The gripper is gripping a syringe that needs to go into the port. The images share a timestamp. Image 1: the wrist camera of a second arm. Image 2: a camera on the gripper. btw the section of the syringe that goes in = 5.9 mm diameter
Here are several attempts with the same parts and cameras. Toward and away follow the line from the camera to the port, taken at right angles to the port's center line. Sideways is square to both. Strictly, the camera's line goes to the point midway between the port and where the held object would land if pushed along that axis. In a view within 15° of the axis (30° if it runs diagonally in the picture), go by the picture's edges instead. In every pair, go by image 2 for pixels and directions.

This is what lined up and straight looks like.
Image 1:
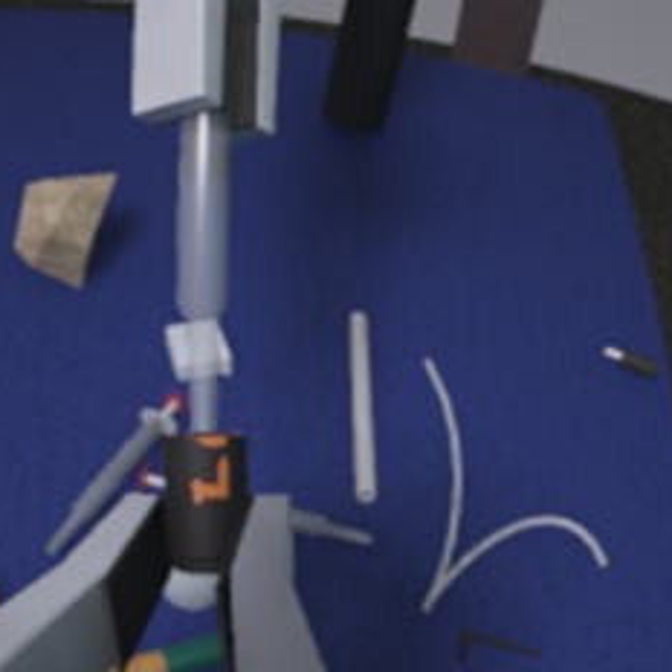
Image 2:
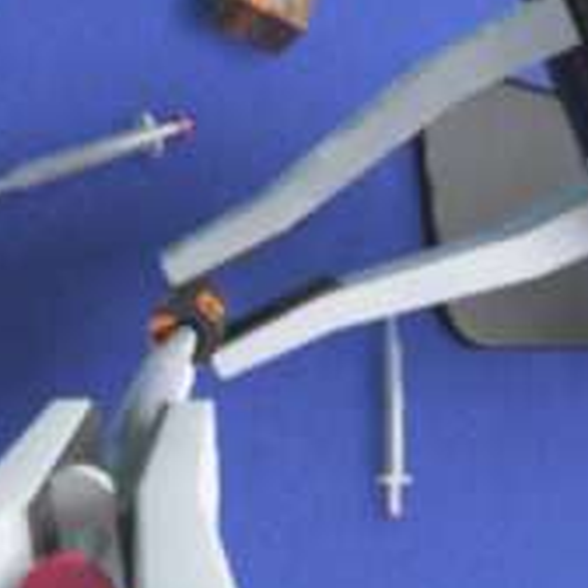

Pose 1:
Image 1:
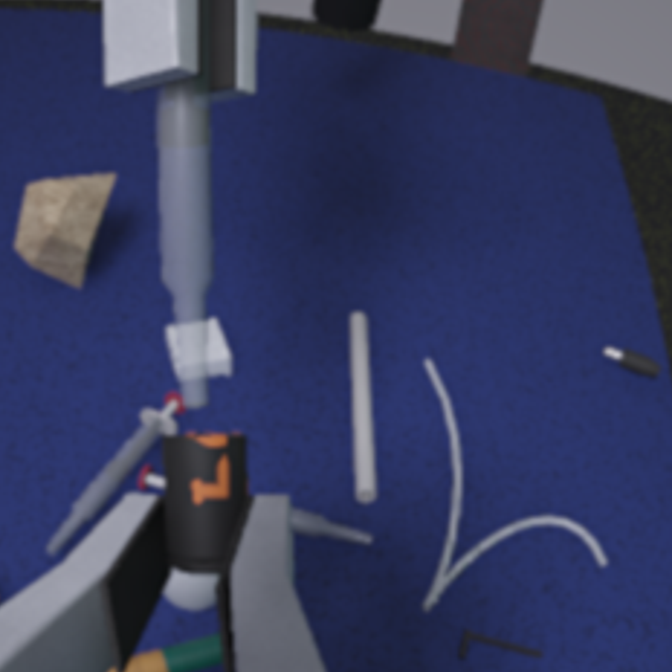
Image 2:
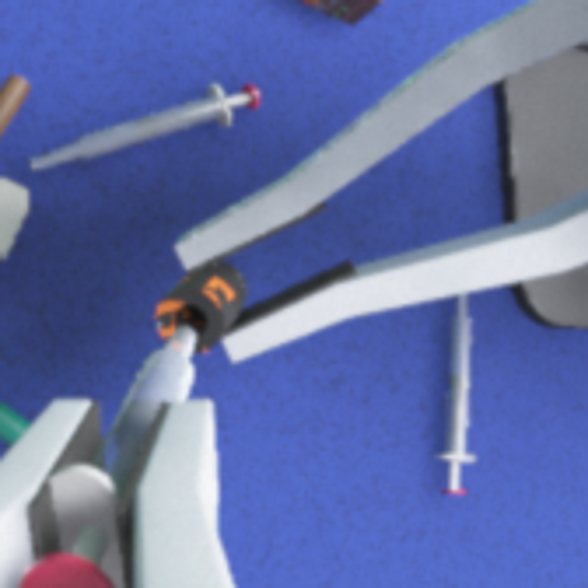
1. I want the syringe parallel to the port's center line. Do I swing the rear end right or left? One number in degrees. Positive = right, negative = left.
-9
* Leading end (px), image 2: (183, 337)
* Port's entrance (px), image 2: (190, 321)
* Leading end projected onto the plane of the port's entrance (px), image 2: (190, 328)

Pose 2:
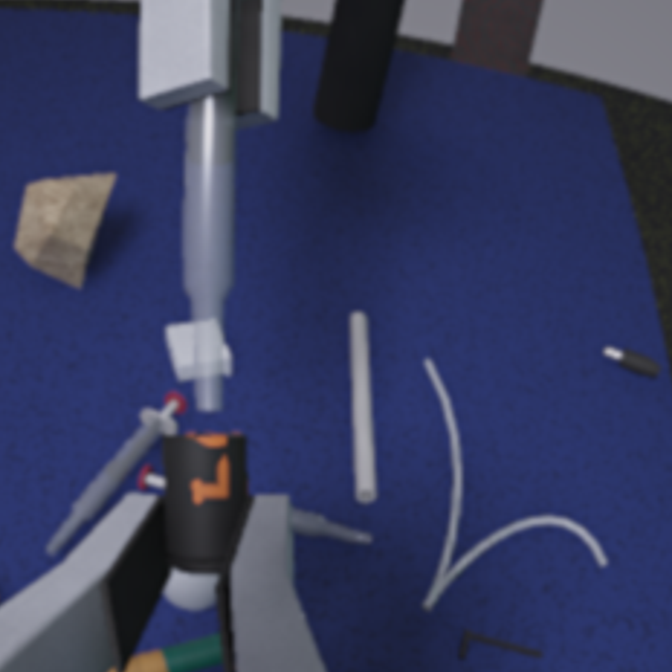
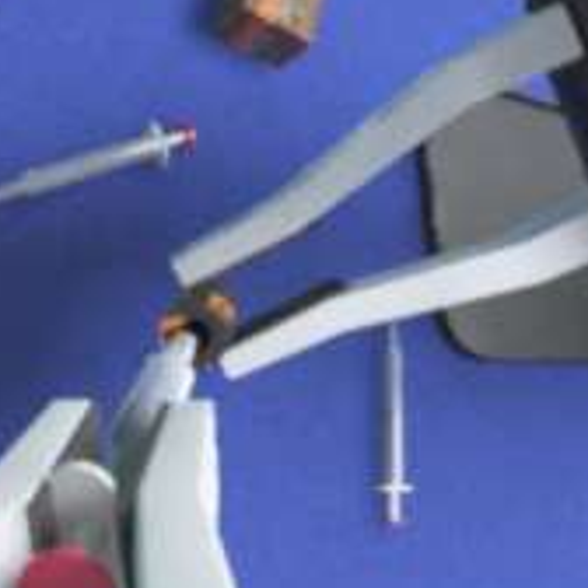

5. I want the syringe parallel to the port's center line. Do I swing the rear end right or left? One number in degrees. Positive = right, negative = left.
0
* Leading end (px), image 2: (183, 342)
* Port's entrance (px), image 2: (194, 336)
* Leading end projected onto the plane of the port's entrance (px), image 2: (186, 336)

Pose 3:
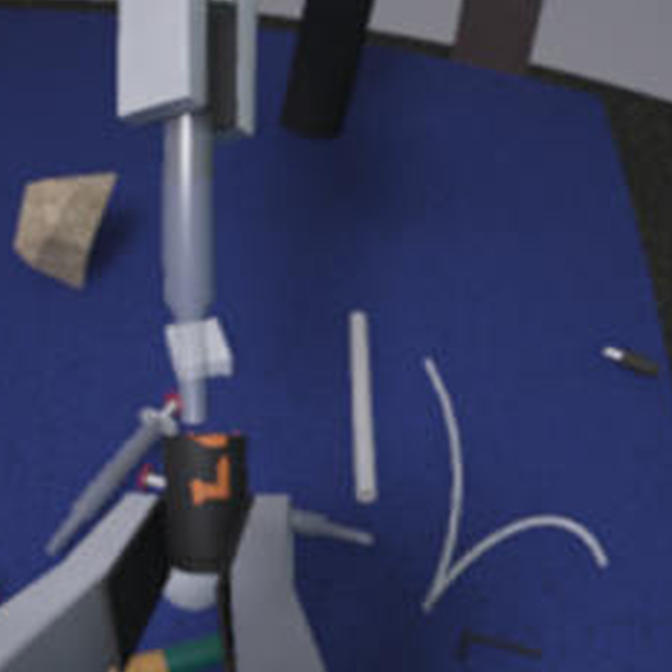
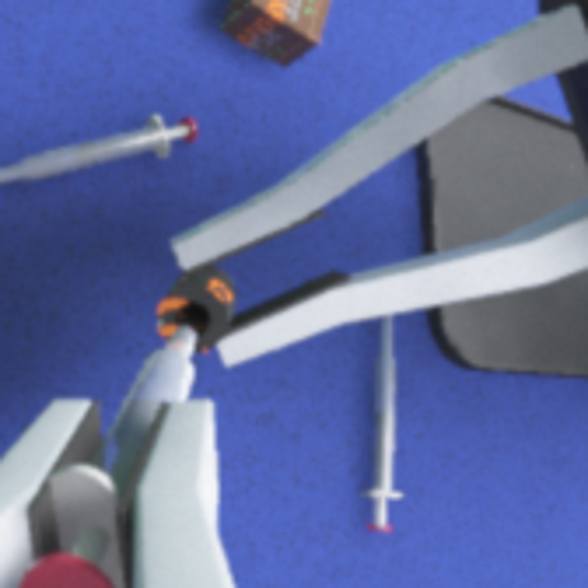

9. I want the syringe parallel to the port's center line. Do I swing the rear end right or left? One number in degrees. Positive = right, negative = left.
-1
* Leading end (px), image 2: (183, 337)
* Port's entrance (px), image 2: (192, 319)
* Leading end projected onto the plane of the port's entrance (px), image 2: (185, 334)

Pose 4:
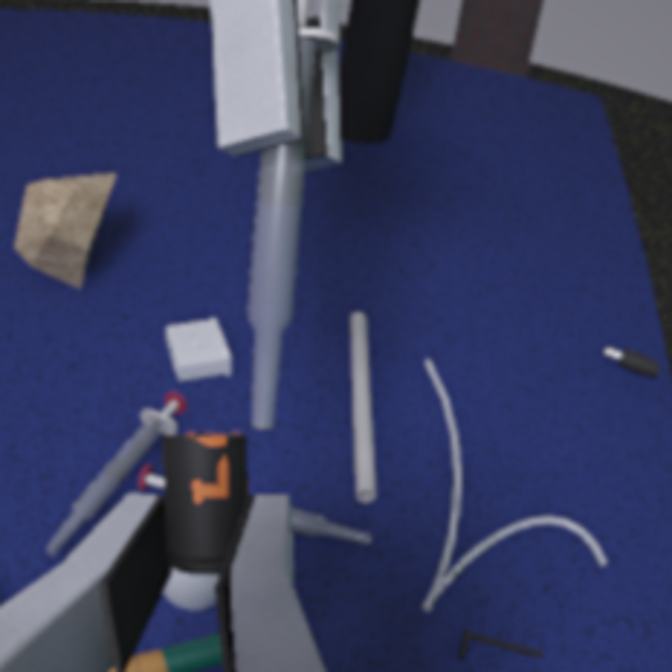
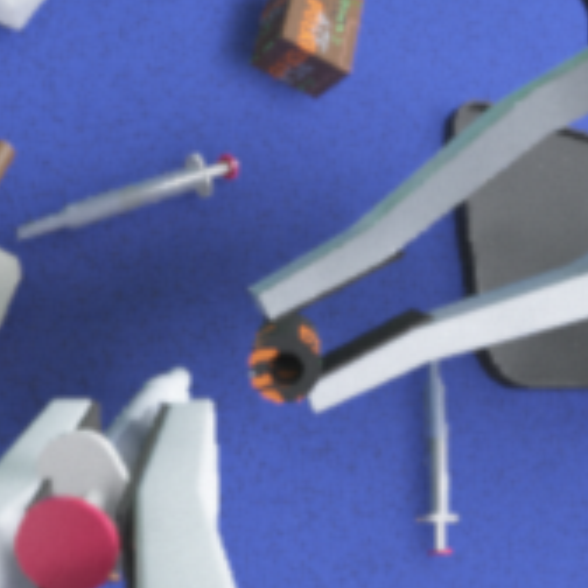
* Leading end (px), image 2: (178, 379)
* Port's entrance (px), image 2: (285, 368)
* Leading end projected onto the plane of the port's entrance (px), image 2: (178, 378)

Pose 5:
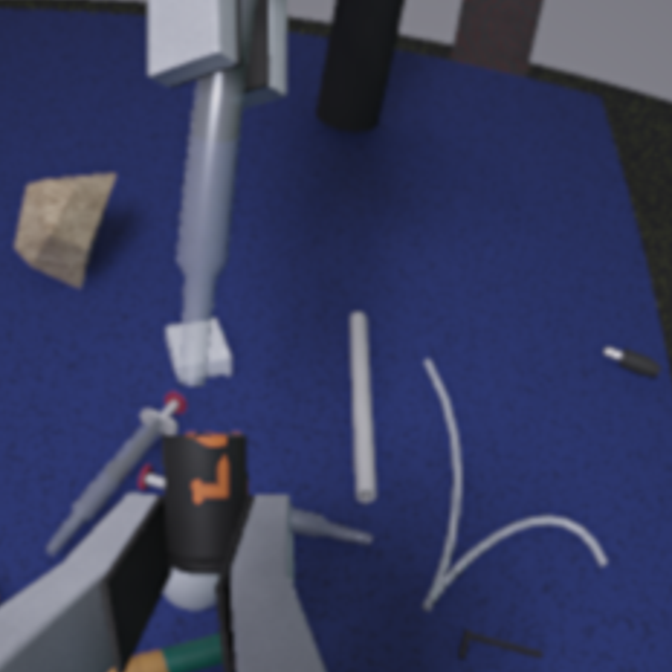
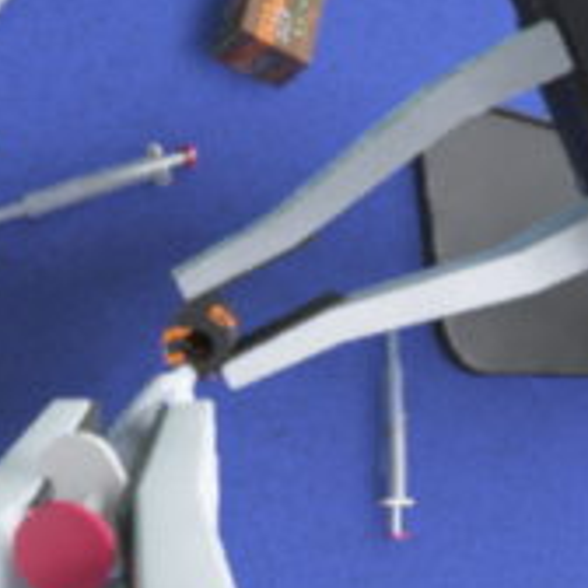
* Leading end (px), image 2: (183, 375)
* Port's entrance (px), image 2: (196, 346)
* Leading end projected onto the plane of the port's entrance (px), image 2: (188, 363)
